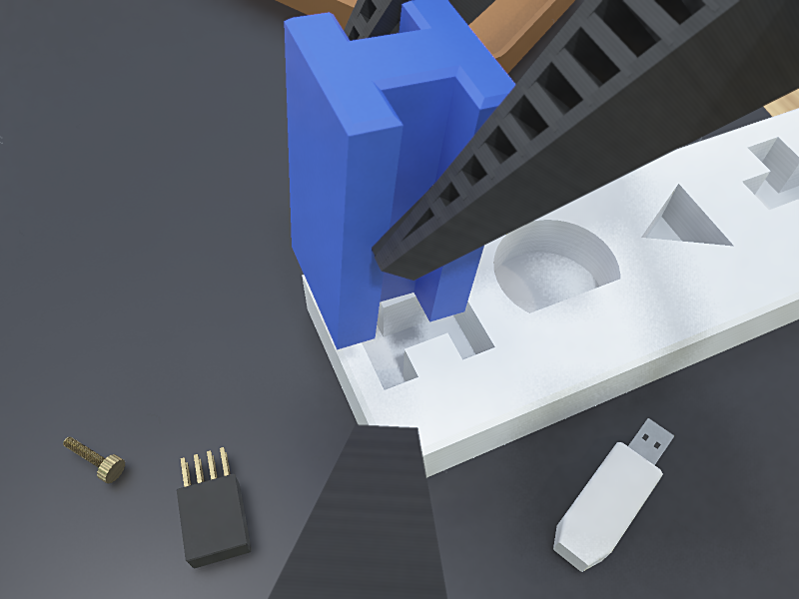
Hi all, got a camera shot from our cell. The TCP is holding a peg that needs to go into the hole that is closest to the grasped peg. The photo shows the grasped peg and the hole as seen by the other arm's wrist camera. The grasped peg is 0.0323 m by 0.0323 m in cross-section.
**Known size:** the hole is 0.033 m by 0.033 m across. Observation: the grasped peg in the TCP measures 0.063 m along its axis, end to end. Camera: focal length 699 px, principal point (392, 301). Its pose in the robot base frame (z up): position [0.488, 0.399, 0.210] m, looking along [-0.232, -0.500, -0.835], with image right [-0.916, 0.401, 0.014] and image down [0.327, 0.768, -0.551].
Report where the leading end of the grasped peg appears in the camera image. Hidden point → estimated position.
(376, 281)
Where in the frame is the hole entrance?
(415, 320)
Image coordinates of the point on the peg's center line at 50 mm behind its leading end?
(395, 115)
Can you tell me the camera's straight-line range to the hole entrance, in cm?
19.5 cm
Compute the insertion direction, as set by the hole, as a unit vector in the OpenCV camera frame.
[-0.01, 0.55, 0.83]
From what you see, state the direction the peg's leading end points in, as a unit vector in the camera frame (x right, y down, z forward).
[-0.09, 0.60, 0.80]
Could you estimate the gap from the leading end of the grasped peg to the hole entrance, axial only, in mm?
26.1 mm
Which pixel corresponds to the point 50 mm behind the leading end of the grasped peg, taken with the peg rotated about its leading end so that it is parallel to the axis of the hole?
(374, 125)
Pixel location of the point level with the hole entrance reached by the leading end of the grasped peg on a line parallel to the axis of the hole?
(376, 335)
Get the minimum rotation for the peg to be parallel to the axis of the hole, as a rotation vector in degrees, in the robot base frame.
[-1, 6, 0]
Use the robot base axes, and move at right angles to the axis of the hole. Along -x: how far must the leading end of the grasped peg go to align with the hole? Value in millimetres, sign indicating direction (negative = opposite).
11.9
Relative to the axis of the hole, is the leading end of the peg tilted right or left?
left
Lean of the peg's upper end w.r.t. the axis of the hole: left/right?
right
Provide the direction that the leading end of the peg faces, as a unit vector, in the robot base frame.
[0.10, 0.02, -1.00]
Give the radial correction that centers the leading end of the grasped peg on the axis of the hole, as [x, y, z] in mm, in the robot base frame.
[-11.9, -0.5, 0.0]
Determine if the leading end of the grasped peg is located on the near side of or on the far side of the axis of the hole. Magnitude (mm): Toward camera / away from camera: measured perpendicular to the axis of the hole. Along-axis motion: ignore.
near side, 5.5 mm
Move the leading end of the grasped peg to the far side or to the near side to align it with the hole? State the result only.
far side
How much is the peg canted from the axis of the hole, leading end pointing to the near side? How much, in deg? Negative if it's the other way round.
4
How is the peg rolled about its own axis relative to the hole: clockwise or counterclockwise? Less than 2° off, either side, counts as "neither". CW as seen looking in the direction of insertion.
neither
